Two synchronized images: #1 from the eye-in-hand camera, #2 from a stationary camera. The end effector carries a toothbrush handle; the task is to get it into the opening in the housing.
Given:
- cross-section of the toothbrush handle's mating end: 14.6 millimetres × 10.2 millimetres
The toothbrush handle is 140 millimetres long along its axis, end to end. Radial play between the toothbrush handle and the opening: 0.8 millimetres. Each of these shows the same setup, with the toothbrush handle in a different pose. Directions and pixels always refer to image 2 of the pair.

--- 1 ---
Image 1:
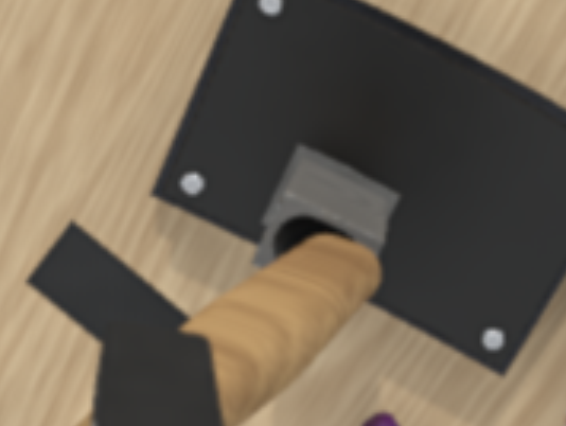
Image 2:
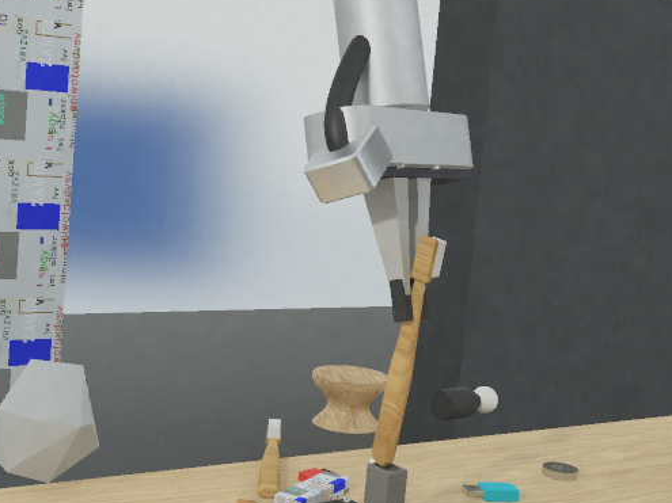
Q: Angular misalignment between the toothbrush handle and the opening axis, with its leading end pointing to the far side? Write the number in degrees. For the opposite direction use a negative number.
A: 8
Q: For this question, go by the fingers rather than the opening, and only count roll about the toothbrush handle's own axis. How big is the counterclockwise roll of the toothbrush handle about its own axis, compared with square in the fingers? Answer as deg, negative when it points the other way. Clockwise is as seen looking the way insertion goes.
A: 0
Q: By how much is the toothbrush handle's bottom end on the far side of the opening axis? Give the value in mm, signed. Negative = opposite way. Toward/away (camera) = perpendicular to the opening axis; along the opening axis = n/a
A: 3
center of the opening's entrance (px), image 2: (387, 466)
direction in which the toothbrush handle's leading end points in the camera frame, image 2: [-0.18, 0.95, 0.24]

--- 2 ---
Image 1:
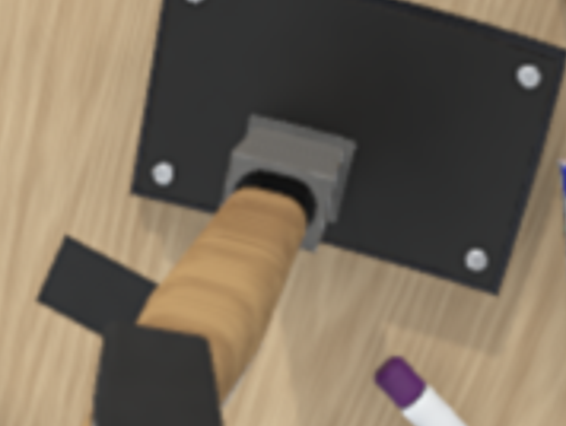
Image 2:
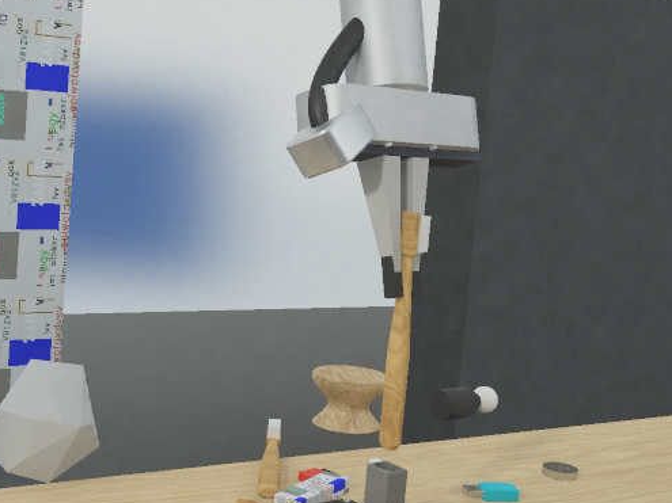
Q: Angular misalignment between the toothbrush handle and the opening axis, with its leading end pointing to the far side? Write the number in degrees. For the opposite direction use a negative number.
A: 0
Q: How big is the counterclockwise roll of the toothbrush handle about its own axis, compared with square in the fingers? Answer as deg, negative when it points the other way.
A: 0
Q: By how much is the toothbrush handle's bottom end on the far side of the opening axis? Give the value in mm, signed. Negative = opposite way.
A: 0
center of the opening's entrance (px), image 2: (387, 466)
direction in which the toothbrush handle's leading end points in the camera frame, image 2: [-0.09, 0.99, 0.10]
